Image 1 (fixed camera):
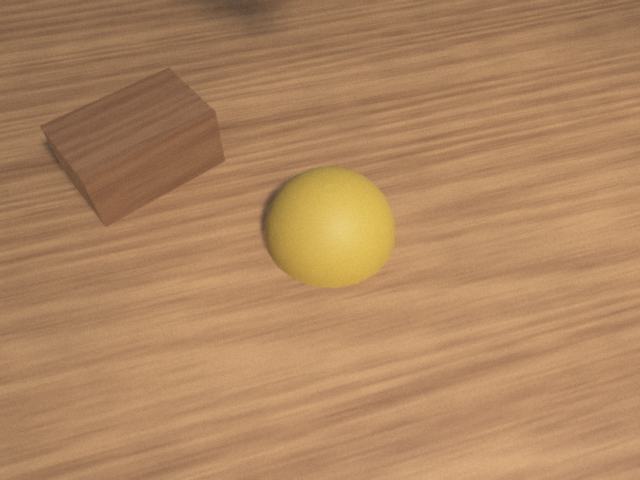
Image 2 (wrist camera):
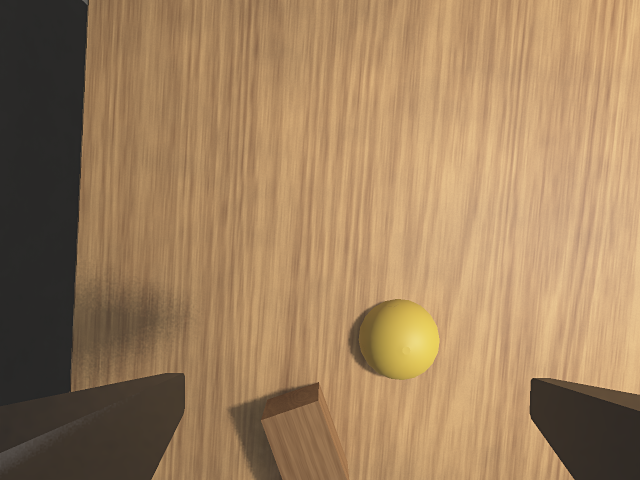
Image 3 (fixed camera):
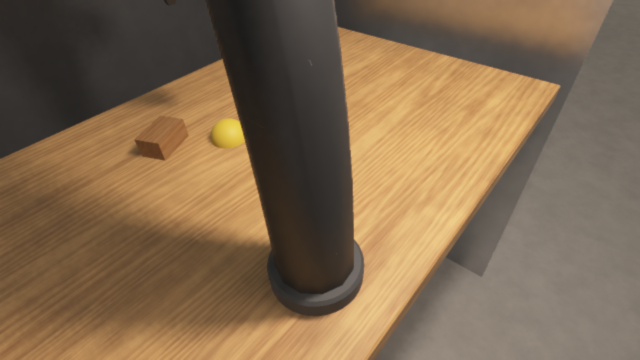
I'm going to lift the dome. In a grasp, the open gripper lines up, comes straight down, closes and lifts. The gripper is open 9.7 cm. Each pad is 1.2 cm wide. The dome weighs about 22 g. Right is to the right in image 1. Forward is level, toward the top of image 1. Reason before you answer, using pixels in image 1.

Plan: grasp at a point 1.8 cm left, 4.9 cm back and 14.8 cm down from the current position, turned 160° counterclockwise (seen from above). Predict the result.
Open fingertips: (318, 134) and (318, 334)
Their height above the table: 0.9 cm
Way in: clear.
The fingers overlap it by 1.7 cm from their tips.
Width at the pads: 4.8 cm
Once gripped, the pads press on it about 20° from head-on.
Weight: about 22 g
Center of mass: (330, 216), 0.4 cm horizontally from the middle of where it's gripped
The pads can hold that.
Answer: It's held firmly, and lifts cleanly.
